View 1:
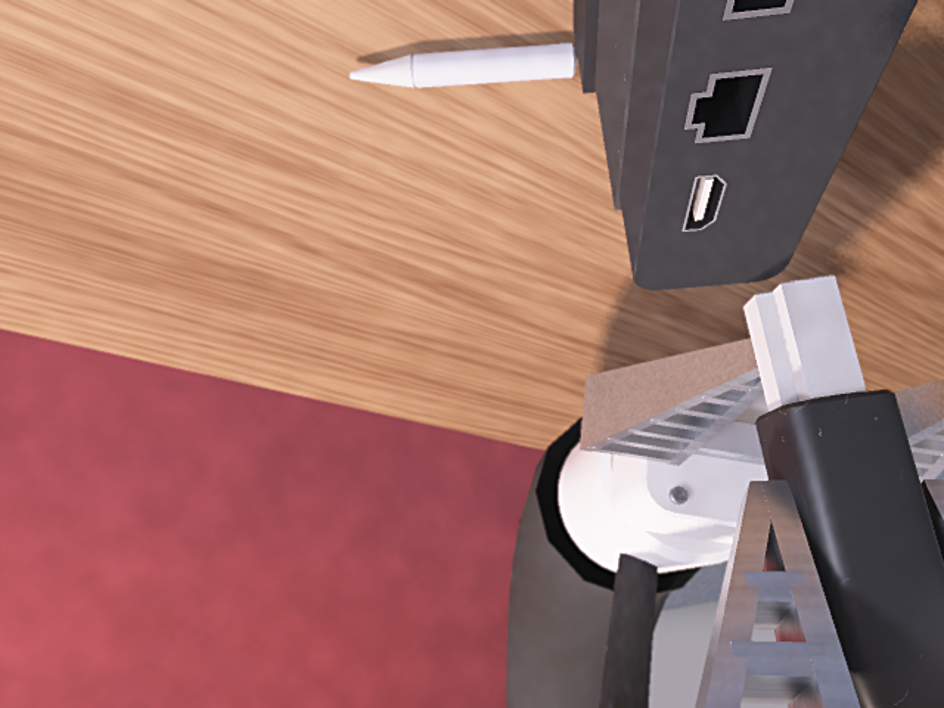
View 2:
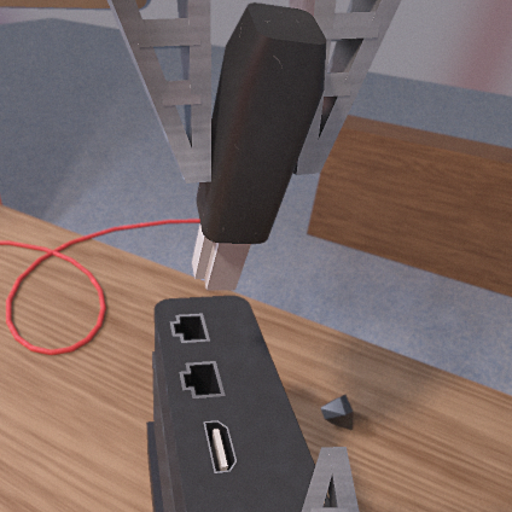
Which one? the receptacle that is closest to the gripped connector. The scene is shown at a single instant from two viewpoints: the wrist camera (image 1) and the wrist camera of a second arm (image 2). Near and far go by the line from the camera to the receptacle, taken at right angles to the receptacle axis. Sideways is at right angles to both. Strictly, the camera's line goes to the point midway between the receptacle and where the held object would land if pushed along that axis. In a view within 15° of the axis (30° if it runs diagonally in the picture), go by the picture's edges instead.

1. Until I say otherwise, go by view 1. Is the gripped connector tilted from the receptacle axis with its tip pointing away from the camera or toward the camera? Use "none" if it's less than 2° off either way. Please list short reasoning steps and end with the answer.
If it were straight, the gripped connector would be seen about 61° from end-on
It's seen about 76° from end-on
Its back end leans 76 - 61 = 15° away from the camera, so its tip points toward the camera
Answer: Toward
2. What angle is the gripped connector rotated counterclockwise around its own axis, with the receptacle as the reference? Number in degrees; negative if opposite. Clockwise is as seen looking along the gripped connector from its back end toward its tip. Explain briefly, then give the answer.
Across its tip, its midline runs from x=757, y=298 to x=824, y=288
Matched to the receptacle, that would run from x=757, y=298 to x=824, y=288
So it's rolled about 0°
Answer: 0
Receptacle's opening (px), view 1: x=731, y=107
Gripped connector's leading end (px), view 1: x=790, y=293
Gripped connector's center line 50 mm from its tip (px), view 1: x=897, y=704
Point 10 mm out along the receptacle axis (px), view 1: x=744, y=155
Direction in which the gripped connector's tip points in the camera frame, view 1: [-0.13, -0.96, 0.25]
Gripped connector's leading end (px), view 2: x=216, y=271
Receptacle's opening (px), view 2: x=204, y=379
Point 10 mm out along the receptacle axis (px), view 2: x=206, y=352
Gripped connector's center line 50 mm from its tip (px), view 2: x=286, y=23
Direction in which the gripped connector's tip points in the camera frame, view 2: [-0.17, 0.54, 0.82]
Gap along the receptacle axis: 34.6 mm
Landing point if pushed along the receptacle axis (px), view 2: x=207, y=378
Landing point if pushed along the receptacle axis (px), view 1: x=736, y=107
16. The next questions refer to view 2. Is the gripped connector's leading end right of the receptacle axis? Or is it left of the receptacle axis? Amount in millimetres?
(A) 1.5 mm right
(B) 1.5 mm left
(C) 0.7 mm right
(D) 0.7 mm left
C
